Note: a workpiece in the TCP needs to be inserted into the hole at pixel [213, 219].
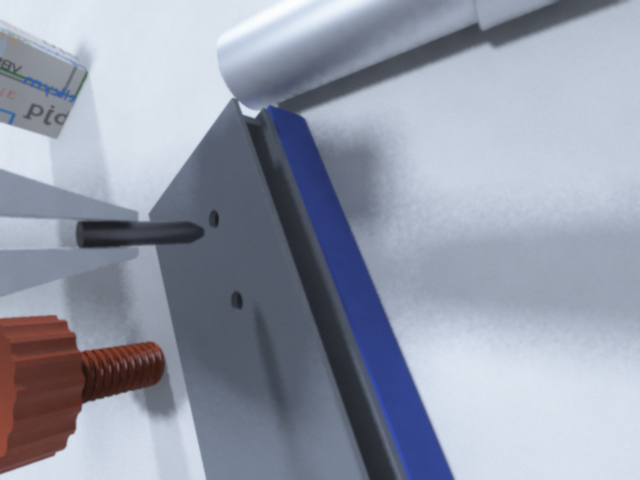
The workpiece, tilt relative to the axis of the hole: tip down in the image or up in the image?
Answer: up

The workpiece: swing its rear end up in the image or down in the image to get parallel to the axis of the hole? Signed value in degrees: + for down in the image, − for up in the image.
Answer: -2

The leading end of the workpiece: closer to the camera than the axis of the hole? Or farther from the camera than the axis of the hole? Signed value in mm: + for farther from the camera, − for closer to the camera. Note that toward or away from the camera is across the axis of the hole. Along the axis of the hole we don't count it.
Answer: -13.2

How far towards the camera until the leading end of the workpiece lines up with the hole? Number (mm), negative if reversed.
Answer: -13.2

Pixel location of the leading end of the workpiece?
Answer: (202, 232)

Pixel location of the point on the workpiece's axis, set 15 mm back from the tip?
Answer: (146, 233)

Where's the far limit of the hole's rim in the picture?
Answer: (208, 219)

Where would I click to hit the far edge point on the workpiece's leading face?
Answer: (199, 232)

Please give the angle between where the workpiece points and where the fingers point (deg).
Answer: 10

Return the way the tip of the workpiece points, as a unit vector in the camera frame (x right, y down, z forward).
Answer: [0.68, -0.03, 0.73]

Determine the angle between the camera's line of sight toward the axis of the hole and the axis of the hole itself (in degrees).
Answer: 59

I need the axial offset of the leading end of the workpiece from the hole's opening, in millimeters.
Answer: 11.4
